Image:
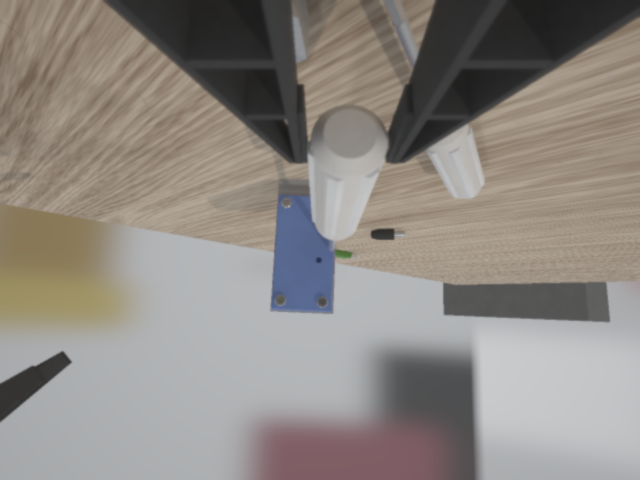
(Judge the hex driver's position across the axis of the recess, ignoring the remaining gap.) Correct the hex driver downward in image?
Yes
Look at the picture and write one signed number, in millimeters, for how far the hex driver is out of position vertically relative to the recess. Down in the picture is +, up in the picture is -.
-6.4 mm
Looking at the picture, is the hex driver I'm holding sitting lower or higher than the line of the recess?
higher
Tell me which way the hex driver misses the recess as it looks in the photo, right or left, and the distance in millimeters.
Right, 7.5 millimeters
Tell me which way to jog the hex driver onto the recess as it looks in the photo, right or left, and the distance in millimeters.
Left, 7.5 millimeters
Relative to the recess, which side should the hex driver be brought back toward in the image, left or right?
Left
